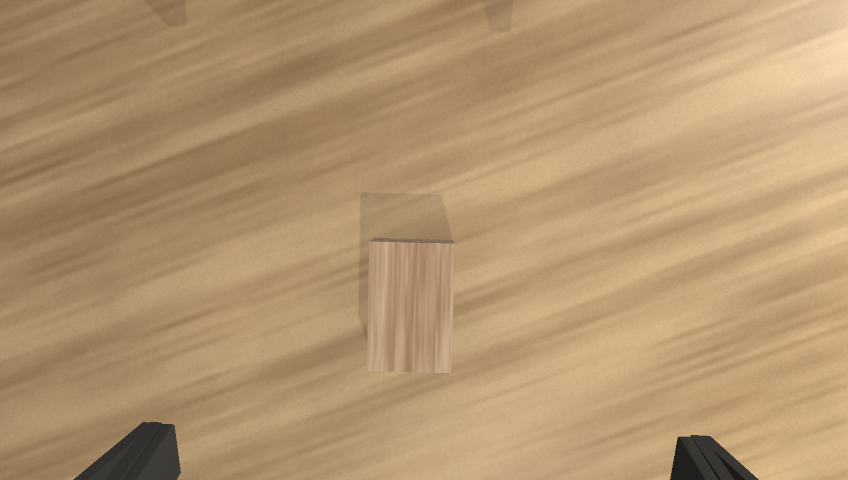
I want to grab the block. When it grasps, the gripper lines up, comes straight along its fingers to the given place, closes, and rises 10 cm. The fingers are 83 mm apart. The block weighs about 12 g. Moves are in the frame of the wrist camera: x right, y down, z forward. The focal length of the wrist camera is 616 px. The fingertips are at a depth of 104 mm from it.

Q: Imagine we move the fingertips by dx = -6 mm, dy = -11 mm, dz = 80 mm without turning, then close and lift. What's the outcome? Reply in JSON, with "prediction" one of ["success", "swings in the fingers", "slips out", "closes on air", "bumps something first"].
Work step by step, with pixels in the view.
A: Open fingertips: [265, 320] and [543, 327]
Their height above the table: 28 mm
Way in: clear.
Between the pads: nothing. They close 10 mm short of it.
Answer: {"prediction": "closes on air"}

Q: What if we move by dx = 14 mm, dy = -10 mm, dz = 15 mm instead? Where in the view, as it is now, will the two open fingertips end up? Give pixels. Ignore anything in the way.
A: [279, 369] and [712, 379]
